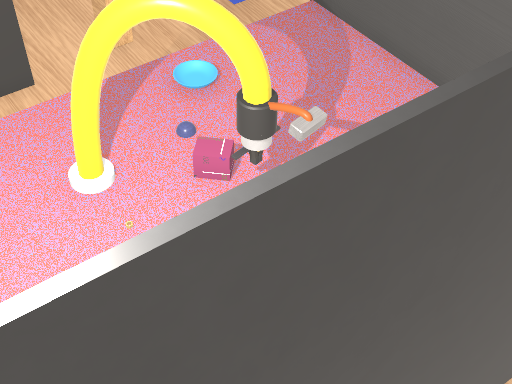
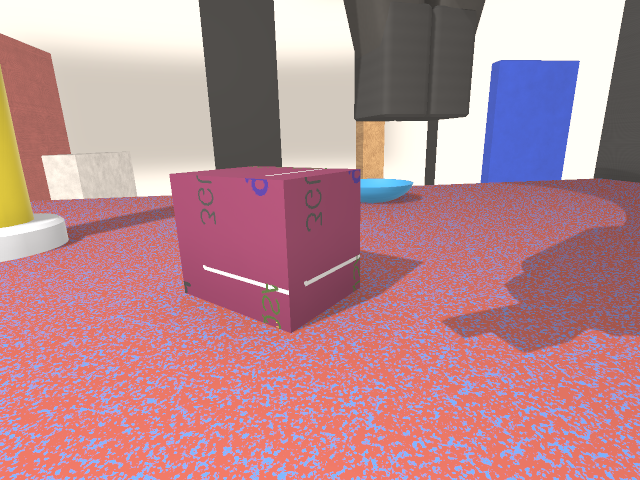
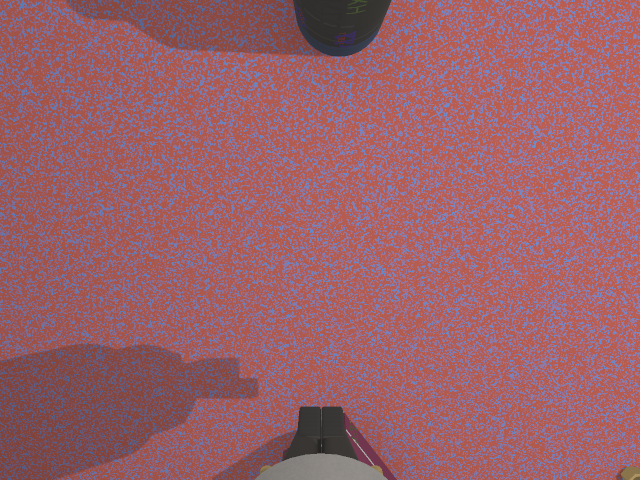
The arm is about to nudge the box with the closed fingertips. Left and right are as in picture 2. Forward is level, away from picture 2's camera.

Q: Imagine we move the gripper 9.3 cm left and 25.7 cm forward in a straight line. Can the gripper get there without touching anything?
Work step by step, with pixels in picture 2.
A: Path of the gripper's tip: (408, 119) to (240, 139)
Height above the table: 7.9 cm to 7.9 cm
Nothing is in the way.
Answer: Yes.
